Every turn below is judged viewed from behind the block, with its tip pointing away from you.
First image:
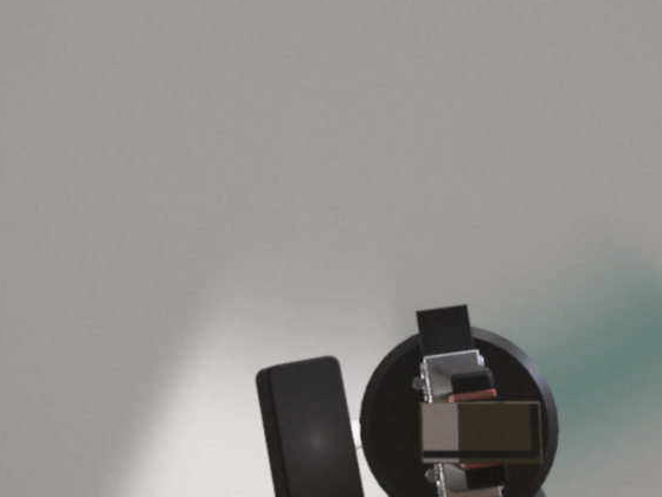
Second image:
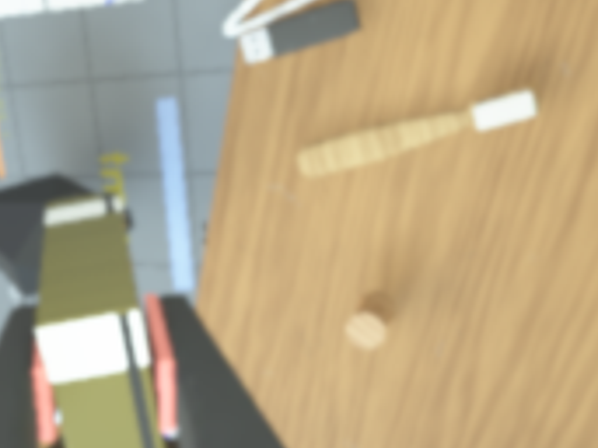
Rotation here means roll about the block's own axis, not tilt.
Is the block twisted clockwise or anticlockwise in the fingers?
Anticlockwise

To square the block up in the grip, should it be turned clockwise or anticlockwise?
Clockwise
